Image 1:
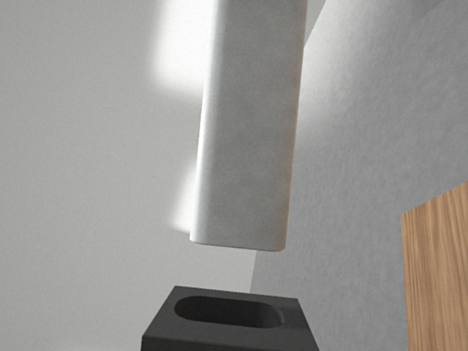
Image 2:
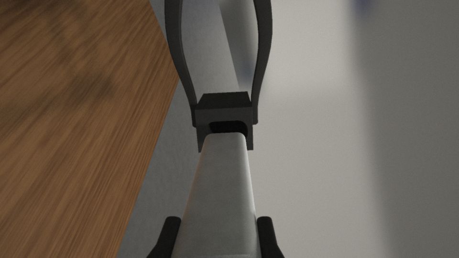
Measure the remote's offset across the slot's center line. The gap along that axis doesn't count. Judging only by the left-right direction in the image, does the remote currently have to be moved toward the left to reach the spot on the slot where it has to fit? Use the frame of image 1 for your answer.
Yes
